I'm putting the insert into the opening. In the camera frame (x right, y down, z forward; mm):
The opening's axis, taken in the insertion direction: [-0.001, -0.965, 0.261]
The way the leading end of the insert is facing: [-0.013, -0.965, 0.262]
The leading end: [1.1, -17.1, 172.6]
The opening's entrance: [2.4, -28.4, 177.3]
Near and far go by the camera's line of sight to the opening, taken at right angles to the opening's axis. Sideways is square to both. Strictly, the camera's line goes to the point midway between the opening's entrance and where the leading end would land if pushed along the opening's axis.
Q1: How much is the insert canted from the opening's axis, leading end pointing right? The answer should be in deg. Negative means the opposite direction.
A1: -1
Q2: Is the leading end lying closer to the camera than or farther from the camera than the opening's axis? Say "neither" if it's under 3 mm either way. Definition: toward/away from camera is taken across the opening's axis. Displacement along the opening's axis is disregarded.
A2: neither
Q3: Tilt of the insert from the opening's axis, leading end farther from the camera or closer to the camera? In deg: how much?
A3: 0 degrees
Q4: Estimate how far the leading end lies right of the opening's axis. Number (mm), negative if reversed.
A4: -1.3
